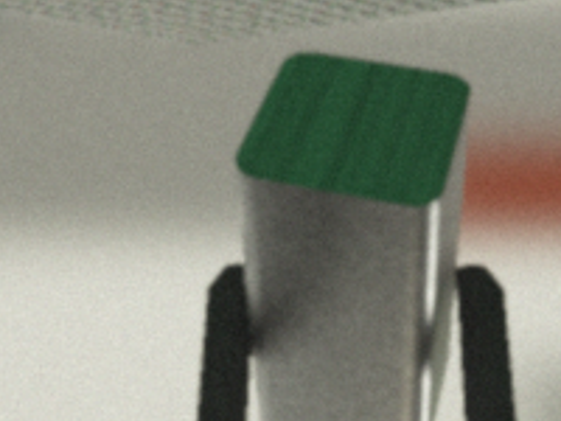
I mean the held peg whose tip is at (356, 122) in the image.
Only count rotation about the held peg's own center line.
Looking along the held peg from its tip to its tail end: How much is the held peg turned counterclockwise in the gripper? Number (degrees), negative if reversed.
-14
